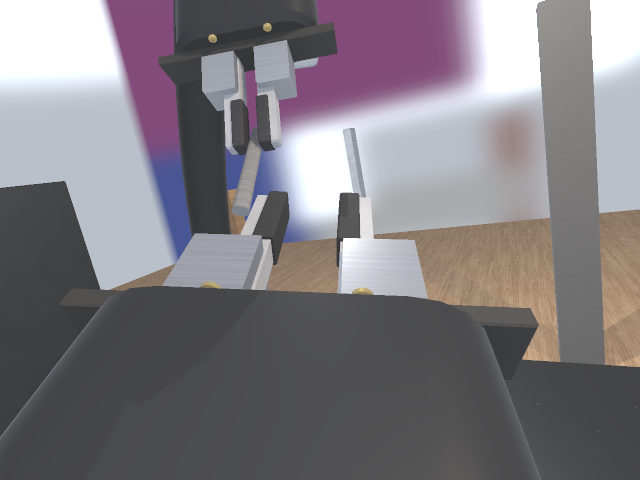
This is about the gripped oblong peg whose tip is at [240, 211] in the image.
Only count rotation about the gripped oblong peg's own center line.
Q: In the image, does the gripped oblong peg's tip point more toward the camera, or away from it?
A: Toward
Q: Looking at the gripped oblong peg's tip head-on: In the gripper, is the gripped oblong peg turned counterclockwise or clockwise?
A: Clockwise
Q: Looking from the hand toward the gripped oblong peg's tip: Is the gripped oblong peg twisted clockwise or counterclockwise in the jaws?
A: Counterclockwise
